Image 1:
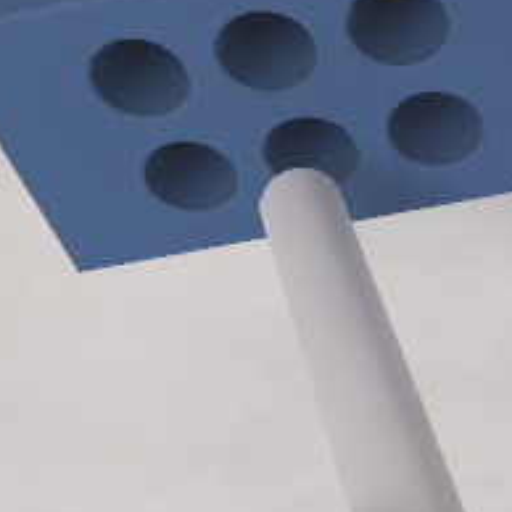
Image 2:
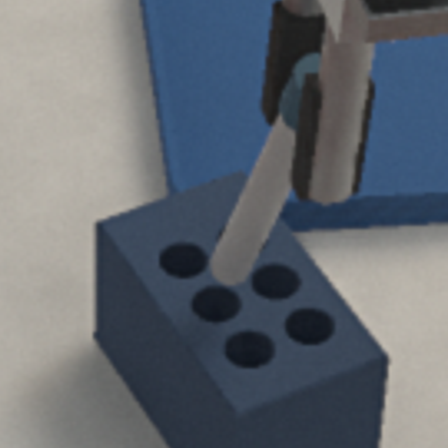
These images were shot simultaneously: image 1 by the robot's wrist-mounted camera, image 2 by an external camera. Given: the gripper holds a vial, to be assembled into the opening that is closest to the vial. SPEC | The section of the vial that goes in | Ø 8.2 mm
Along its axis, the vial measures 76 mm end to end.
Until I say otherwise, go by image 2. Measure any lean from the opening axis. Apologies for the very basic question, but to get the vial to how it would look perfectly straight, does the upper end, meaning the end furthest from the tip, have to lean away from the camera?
Yes

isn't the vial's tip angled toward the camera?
no

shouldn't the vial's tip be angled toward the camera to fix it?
yes

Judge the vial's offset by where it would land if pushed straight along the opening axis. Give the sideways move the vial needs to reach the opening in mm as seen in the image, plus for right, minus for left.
-2.3 mm

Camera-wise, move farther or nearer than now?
Nearer

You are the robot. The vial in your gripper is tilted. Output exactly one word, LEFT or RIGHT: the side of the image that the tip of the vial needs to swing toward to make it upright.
RIGHT

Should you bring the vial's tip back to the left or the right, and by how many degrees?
The right, 11.3°

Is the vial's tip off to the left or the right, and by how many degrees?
The left, 11.3°
